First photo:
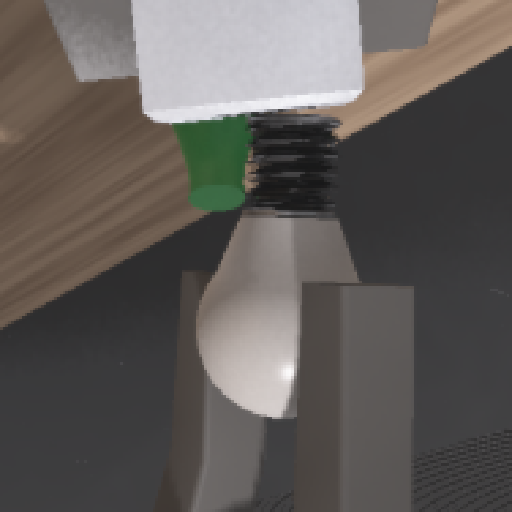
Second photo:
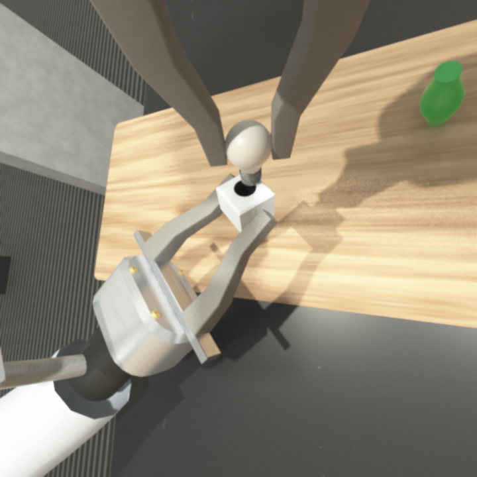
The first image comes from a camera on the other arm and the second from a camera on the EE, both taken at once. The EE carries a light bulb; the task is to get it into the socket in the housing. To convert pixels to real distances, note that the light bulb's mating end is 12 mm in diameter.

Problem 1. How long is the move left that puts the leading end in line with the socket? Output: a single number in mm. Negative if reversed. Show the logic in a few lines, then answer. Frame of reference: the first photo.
Leading end at [293, 118], socket at [263, 112]
Gap along the axis ≈ 1.0 mm
Pushed straight in, it lands at [293, 110]
Its miss has a component of 29.6 px right
Scale that way ≈ 8.49 px/mm
Offset = 29.6 / 8.49 = 3.5 mm
Answer: 3.5

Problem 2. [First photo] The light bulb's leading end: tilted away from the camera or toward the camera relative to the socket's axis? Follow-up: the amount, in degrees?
5° away

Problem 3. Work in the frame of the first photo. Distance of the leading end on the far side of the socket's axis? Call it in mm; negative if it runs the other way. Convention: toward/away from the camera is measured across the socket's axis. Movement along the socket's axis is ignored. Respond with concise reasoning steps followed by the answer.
The first photo: leading end at [293, 118], socket at [263, 112]
The second photo: leading end at [251, 177], socket at [245, 187]
Let g be the gap along the axis, d the offset away from the first photo's camera, and s the offset to the right in the first photo
s ≈ 3.5 mm
In the first photo it looks 1.1 mm out along the axis: 1.0 g + 0.02 d = 1.1
In the second photo it looks 3.9 mm across the axis (right is positive): 0.86 d - 0.5 s = 3.9
Solving: g = 1.0 mm, d = 6.6 mm
Answer: 6.6

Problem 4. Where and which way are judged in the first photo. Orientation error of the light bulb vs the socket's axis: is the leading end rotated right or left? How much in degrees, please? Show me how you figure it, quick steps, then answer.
Leading end at [293, 118]
30 mm back along its center line: [283, 364]
If it were straight, that would be at [312, 360]
The difference has a component of 29.7 px left
At about 8.01 px/mm, that's 29.7 / 8.01 = 3.7 mm
Its tail end leans asin(3.7 / 30) = 7° that way, so its leading end points right
Answer: 7° right
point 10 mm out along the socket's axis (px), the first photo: [270, 199]
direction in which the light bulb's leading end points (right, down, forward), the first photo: [0.03, -0.99, -0.13]
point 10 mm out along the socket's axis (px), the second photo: [243, 174]
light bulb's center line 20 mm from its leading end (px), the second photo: [249, 153]
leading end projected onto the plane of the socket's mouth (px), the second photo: [251, 178]
